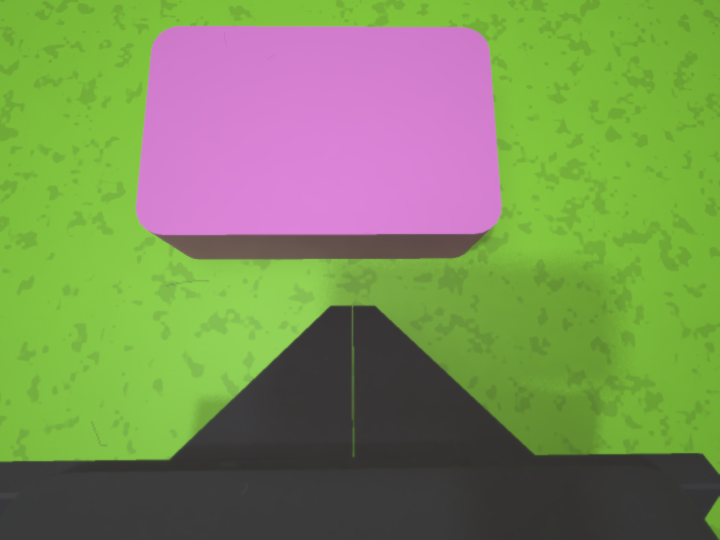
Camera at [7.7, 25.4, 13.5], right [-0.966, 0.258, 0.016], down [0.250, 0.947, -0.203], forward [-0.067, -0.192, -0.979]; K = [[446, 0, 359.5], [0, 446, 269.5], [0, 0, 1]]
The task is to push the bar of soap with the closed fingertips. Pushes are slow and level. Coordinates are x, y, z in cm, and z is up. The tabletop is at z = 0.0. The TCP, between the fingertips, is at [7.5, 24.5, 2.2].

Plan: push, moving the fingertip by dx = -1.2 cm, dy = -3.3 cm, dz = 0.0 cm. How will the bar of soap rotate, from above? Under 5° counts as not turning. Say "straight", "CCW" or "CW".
CCW
